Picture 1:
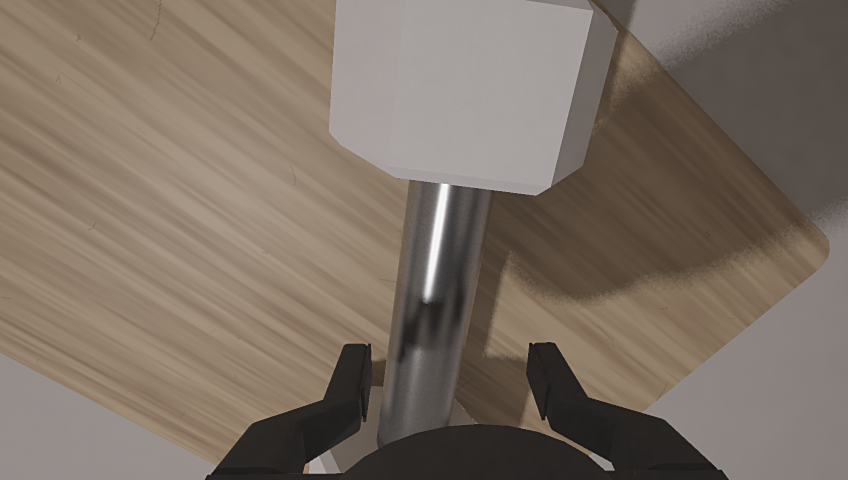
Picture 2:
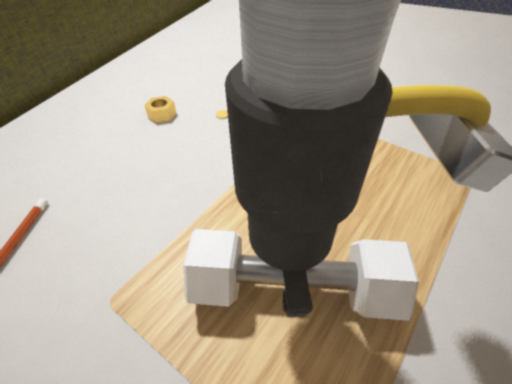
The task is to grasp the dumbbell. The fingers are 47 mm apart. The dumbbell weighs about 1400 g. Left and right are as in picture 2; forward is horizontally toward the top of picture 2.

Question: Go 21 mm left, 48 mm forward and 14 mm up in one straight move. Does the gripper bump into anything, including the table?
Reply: No
